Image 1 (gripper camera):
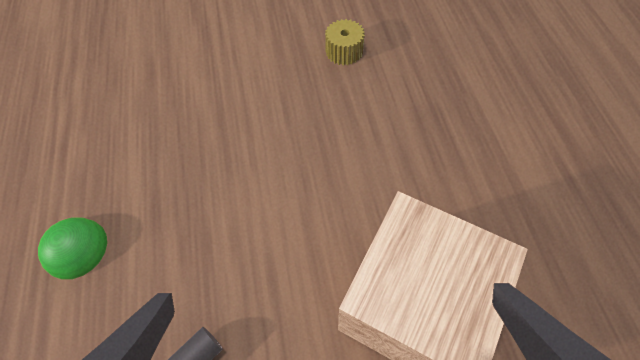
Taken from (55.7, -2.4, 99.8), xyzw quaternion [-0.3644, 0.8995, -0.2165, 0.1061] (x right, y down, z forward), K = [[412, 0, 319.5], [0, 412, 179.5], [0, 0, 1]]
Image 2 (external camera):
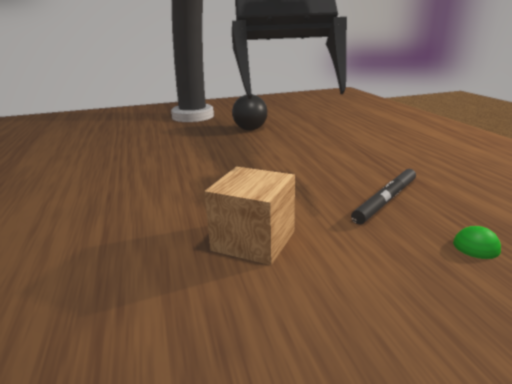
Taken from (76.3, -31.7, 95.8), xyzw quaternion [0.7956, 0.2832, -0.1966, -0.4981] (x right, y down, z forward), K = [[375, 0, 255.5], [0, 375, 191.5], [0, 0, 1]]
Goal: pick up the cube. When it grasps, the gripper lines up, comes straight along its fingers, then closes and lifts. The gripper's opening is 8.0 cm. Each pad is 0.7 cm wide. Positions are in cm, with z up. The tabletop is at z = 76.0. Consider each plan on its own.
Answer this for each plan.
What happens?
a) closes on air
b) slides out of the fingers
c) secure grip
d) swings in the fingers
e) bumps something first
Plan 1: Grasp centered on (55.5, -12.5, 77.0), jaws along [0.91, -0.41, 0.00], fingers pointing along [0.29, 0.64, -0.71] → b
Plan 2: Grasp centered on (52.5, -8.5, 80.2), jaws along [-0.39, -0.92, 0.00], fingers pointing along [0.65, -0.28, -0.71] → b
